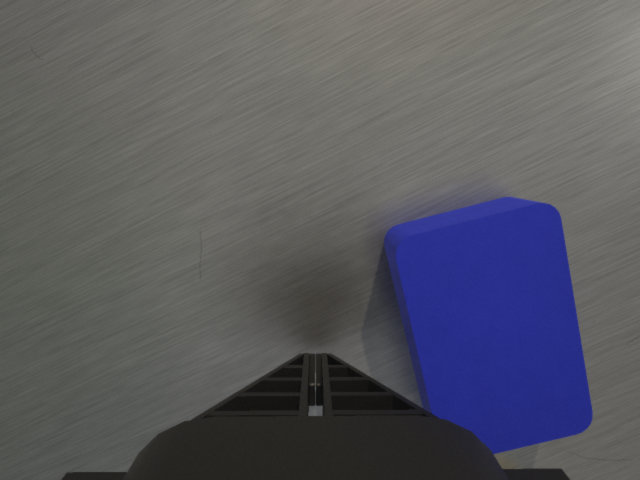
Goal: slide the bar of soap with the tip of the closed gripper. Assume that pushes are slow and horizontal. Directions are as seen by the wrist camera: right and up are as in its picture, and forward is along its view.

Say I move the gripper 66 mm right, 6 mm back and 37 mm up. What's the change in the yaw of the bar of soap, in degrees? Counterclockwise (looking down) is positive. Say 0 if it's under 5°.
-42

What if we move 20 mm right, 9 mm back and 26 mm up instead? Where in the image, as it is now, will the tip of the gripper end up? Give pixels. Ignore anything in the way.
[370, 299]

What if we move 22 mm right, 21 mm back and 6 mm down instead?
[379, 396]

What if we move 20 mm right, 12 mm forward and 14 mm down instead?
[363, 389]
